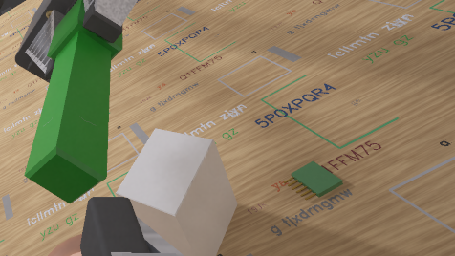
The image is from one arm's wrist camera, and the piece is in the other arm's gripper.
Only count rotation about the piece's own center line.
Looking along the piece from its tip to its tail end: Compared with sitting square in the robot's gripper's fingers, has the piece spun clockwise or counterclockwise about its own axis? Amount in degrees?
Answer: Clockwise, 3 deg
